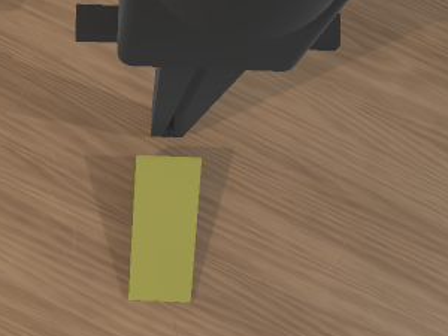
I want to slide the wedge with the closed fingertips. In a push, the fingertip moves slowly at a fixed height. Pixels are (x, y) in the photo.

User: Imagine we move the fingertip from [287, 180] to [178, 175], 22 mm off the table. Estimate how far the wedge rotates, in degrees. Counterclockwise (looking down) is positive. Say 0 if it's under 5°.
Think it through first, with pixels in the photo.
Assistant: In the photo, it goes mostly left.
The center of mass is at [163, 213]. Projected to the push's height, it's at [166, 210].
The push's line passes above the center of mass.
Pushing left, above the center of mass, turns it counterclockwise.
Answer: 22
